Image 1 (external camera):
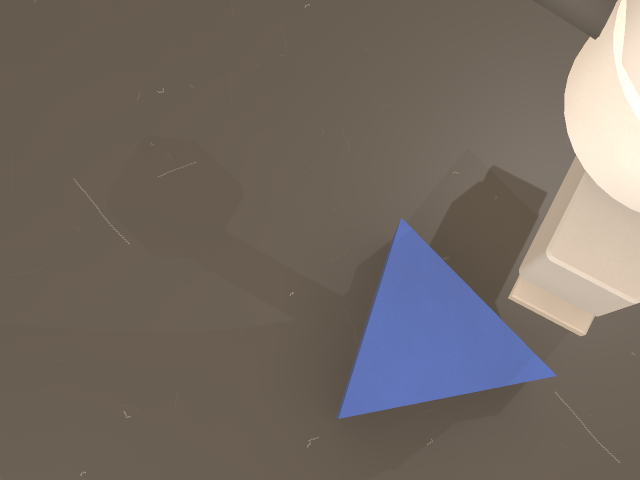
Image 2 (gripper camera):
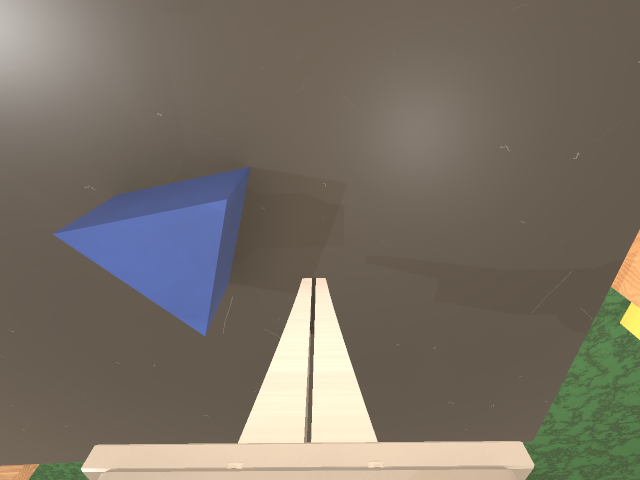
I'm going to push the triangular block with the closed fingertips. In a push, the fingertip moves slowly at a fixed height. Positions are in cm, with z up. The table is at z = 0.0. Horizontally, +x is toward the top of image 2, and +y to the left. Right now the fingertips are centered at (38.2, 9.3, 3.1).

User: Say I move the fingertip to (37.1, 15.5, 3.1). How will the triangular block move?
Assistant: It slides, and turns clockwise by about 25° (seen from above).
